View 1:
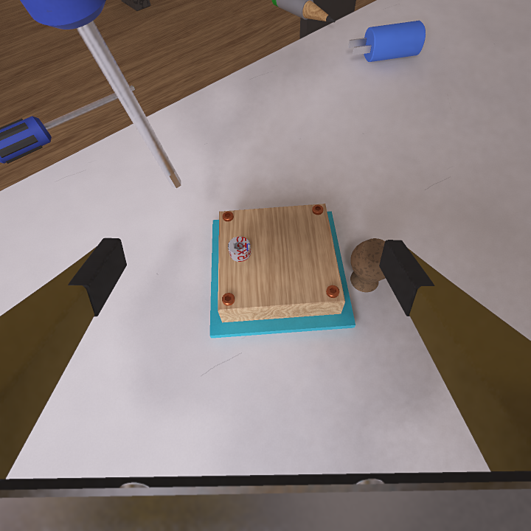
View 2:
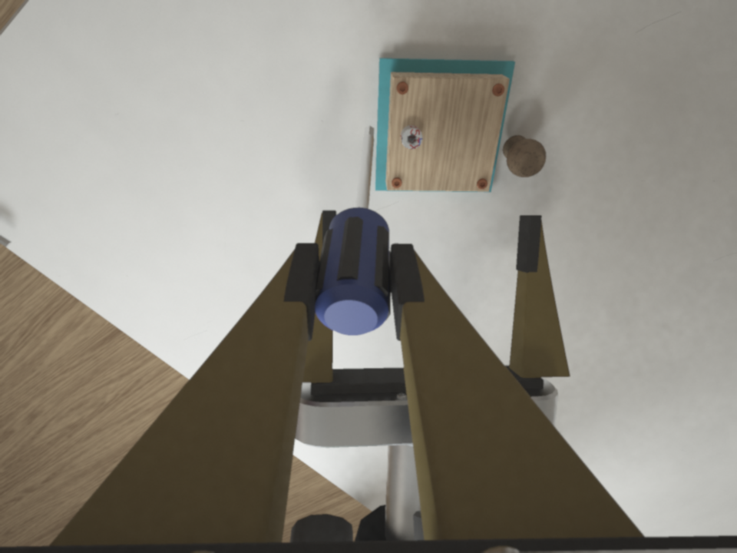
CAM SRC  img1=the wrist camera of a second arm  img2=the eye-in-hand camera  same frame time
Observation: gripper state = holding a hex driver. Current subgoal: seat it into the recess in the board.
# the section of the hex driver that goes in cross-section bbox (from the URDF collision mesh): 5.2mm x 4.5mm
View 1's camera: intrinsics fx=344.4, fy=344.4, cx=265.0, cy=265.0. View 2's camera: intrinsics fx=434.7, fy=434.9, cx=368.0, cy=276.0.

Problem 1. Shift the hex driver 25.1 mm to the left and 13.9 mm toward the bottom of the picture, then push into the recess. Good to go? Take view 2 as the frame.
No. That move goes the wrong way. Swing the hex driver's tail end 4° to the right and 10° toward the top of the picture, pivoting on its tip. Move the hex driver 25.1 mm to the right and 13.9 mm toward the bottom of the picture. Then guide it straight in.

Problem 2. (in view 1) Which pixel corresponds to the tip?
[176, 184]

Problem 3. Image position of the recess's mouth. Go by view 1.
[238, 245]

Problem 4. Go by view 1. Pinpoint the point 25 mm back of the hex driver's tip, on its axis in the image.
[155, 148]

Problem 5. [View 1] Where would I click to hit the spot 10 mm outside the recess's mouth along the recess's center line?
[236, 233]

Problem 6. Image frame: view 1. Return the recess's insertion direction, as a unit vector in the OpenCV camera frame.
[0.04, 0.52, 0.85]

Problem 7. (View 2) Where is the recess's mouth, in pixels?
[412, 139]

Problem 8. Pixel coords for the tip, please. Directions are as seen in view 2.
[369, 130]

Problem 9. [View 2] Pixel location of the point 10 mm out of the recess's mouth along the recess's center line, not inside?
[414, 144]

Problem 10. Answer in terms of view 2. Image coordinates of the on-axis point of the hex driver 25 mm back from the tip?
[367, 155]

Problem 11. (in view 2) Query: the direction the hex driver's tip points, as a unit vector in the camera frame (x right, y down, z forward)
[0.05, -0.68, 0.73]

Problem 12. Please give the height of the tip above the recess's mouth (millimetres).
34.1

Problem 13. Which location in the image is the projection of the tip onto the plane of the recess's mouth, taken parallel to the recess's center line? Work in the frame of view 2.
[367, 113]

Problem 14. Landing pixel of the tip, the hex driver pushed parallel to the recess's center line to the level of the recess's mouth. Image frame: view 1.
[192, 228]
